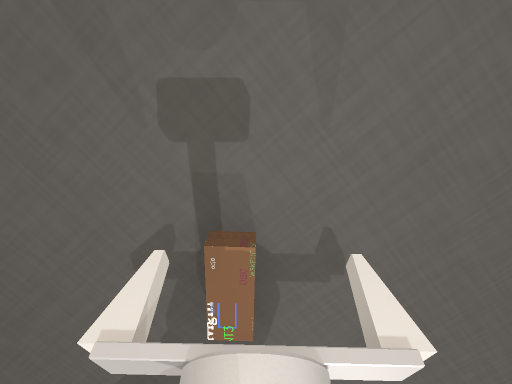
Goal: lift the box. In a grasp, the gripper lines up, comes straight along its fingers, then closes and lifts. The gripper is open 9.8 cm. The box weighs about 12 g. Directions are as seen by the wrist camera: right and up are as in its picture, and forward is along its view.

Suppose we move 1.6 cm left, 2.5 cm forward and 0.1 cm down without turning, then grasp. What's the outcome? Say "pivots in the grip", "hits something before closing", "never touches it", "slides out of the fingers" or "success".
success
